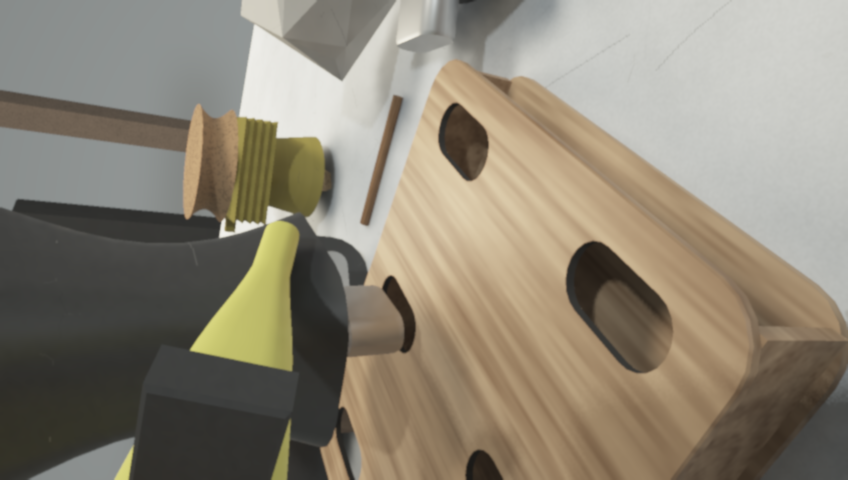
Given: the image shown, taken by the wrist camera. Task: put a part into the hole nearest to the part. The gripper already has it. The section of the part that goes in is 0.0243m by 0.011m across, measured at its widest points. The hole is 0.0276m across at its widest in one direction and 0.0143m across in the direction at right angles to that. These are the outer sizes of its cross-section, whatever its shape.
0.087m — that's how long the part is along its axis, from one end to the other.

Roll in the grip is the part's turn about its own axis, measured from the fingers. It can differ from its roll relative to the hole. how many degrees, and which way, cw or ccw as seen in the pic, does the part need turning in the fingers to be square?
8° cw
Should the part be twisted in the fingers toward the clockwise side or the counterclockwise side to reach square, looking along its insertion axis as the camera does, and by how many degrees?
the clockwise side, 8 degrees
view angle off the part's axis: 67 deg
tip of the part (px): [386, 317]
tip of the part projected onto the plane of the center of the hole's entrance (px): [416, 318]
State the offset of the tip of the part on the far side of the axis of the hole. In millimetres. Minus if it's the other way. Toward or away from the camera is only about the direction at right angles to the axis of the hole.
-12.3
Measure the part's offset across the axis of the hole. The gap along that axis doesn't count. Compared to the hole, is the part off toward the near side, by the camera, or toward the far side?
Toward the near side, 12.3 mm.
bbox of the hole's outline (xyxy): [380, 275, 415, 353]
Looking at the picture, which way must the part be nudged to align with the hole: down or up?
Up
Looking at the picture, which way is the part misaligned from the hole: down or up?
Down
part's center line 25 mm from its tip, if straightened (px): [295, 315]
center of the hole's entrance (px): [396, 312]
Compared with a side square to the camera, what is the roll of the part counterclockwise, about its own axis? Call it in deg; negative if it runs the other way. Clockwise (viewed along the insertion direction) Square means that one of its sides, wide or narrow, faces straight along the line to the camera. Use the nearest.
-33
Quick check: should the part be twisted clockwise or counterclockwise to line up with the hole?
clockwise
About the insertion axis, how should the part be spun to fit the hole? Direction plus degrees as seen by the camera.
CW 8°
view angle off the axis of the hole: 64 deg
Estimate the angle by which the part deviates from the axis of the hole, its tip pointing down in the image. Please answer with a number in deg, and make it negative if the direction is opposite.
-5
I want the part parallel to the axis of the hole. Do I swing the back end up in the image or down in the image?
up
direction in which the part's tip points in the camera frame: [0.89, 0.00, 0.46]
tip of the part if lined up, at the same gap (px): [369, 312]
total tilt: 5 deg
